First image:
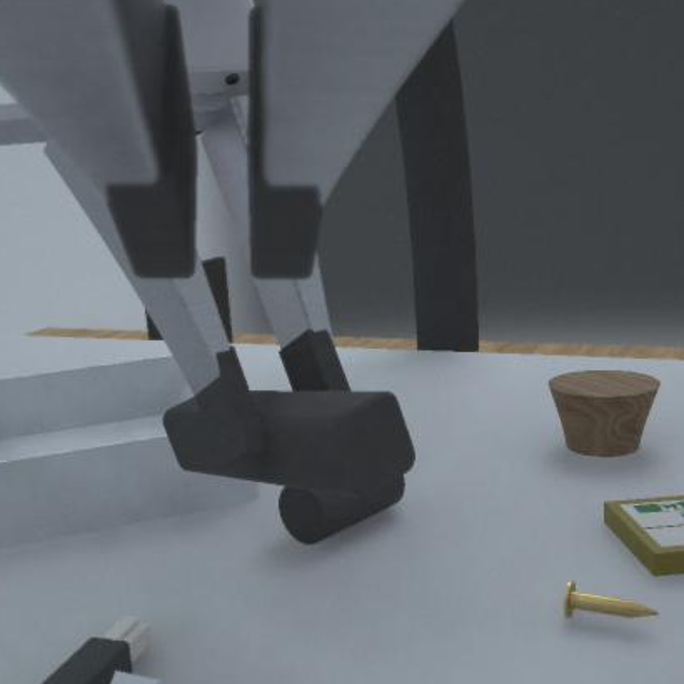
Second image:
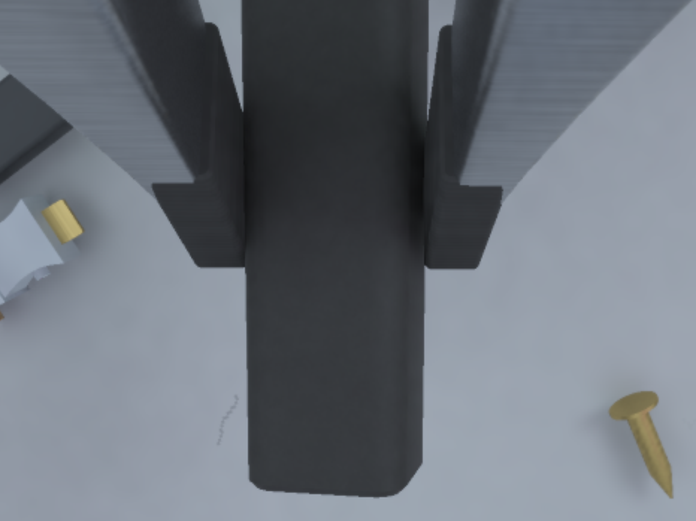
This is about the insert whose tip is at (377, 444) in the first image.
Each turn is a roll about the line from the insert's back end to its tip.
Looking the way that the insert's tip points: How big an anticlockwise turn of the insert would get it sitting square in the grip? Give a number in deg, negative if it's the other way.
12
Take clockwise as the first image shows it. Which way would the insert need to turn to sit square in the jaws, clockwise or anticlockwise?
clockwise
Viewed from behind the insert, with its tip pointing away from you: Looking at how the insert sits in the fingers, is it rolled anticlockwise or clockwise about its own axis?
clockwise
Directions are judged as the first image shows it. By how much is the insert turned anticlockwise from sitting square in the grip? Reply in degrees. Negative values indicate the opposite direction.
12
